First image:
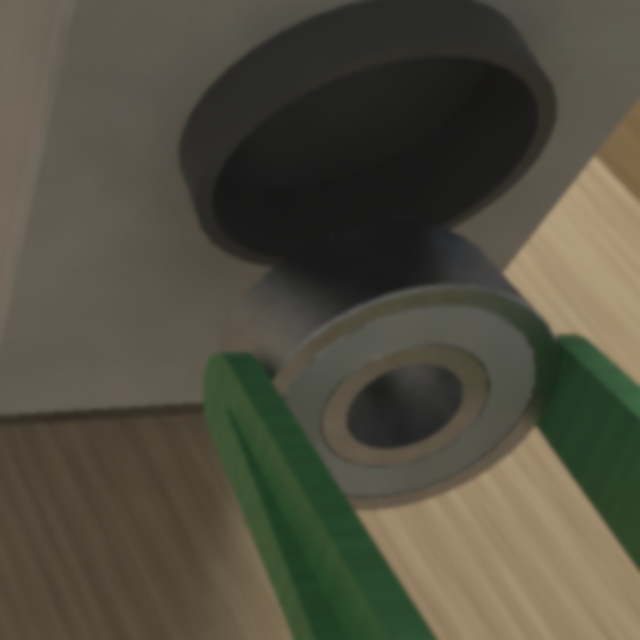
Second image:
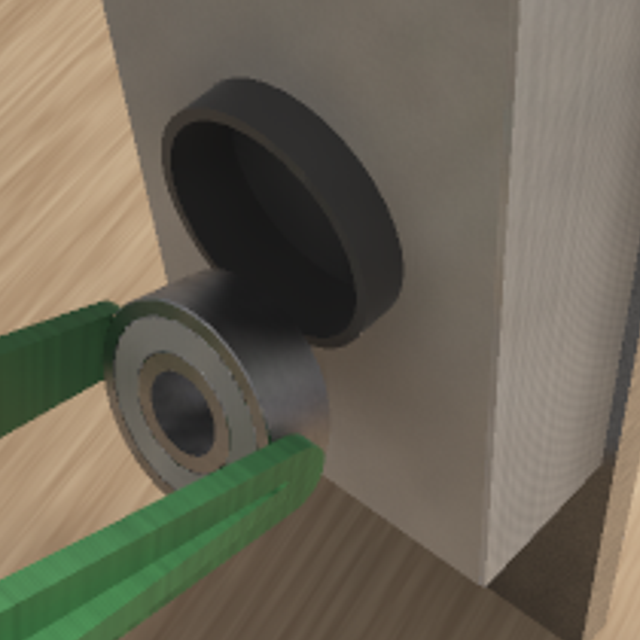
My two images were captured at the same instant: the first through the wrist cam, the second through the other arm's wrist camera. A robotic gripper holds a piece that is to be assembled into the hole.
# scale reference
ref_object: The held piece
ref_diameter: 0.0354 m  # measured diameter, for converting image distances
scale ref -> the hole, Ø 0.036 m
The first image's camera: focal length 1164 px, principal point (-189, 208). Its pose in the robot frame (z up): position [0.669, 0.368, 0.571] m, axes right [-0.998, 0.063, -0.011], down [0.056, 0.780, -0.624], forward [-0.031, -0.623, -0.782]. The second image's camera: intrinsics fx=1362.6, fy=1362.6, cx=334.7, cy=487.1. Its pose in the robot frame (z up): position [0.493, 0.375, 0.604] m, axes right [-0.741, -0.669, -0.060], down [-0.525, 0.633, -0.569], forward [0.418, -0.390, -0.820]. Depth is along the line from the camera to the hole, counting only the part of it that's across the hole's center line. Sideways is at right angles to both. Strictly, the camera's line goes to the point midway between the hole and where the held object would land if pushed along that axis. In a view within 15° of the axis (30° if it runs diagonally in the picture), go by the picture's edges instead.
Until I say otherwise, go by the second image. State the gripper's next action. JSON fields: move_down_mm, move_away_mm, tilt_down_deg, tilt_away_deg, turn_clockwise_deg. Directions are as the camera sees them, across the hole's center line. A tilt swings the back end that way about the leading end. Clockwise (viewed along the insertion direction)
{"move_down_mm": -14.7, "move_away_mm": -15.8, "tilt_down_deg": 11, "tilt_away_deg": 15, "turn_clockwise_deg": 0}
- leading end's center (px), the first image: (357, 339)
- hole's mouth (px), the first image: (369, 168)
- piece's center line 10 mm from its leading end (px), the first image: (395, 393)
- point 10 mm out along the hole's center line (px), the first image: (402, 237)
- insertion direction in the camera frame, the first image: [-0.06, -0.78, 0.62]
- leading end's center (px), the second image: (242, 382)
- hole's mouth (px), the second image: (260, 234)
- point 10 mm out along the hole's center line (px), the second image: (210, 274)
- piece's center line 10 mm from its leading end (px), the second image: (194, 407)
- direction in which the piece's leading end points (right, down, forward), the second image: [0.66, -0.42, 0.62]
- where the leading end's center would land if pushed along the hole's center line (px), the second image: (287, 342)
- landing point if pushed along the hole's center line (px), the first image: (330, 274)
